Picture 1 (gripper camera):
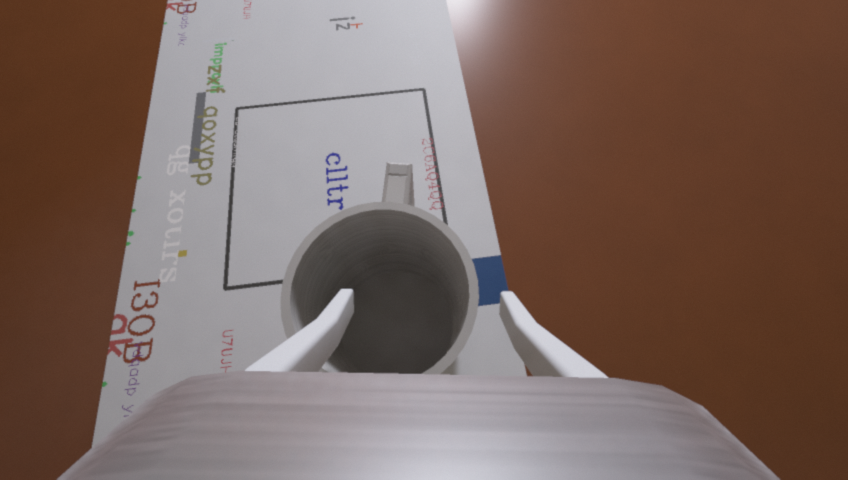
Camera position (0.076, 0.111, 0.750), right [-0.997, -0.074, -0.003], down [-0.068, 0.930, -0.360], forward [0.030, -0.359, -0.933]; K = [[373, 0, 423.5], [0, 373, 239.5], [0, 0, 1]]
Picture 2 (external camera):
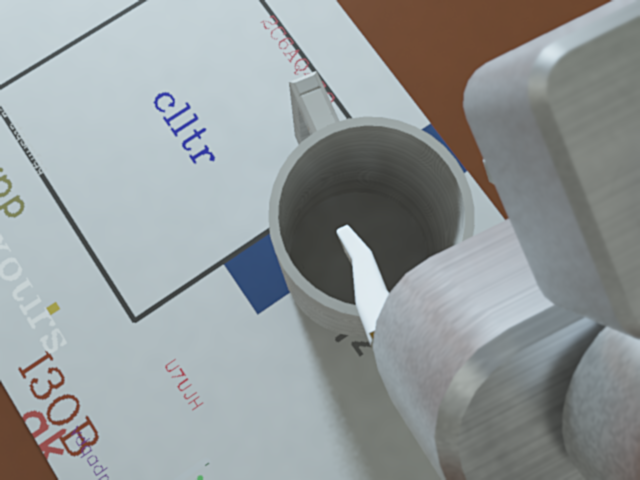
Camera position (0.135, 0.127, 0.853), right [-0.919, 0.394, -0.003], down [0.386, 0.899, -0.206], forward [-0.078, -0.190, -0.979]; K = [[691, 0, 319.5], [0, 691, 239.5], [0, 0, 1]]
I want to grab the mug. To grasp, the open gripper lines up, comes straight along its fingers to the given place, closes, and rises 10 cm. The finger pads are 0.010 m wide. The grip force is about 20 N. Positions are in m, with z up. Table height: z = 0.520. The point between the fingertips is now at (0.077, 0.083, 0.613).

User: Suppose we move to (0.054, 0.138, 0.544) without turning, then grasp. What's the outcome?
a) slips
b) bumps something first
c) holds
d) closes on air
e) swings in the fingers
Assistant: d

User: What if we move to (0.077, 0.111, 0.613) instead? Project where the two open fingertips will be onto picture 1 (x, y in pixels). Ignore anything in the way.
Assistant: (341, 383) and (499, 387)

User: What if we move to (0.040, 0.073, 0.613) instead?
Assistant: (455, 283) and (599, 286)
